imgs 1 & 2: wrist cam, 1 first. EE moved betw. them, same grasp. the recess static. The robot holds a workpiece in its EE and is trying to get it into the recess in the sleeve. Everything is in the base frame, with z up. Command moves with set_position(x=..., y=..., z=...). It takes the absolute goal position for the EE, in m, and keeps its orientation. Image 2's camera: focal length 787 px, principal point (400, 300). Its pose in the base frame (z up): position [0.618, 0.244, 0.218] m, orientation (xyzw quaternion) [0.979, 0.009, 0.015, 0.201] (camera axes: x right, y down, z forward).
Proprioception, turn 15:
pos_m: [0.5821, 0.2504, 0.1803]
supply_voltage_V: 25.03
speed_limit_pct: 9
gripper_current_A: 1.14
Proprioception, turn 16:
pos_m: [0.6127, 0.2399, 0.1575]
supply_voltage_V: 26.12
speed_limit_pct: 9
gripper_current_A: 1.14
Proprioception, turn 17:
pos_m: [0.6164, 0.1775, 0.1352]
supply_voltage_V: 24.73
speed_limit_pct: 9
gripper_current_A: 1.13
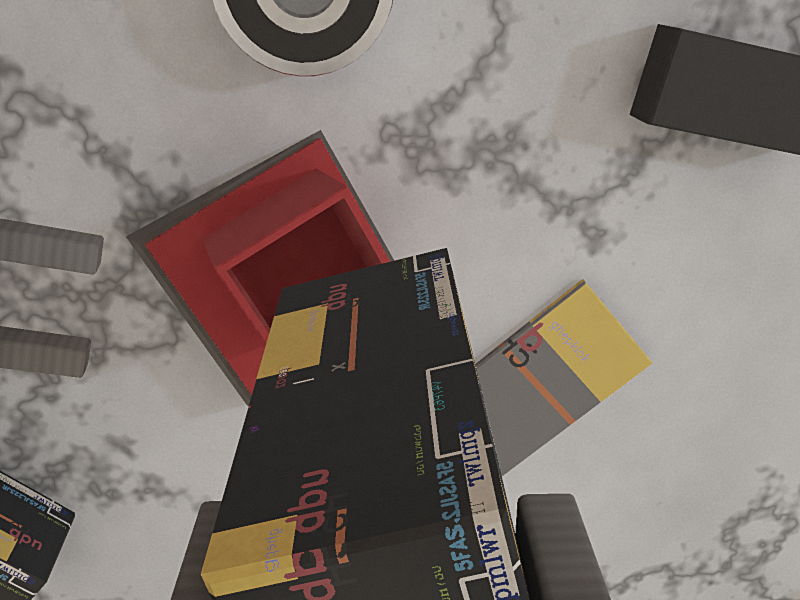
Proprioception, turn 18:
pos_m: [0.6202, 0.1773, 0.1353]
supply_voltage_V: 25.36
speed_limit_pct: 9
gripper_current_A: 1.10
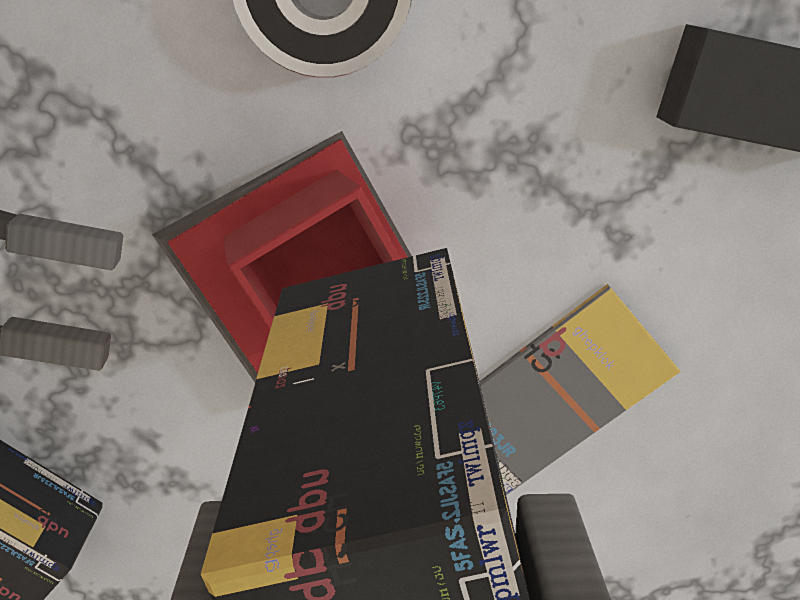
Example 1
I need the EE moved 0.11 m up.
set_position(x=0.6202, y=0.1773, z=0.2453)

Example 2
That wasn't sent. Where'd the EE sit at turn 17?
[0.6164, 0.1775, 0.1352]
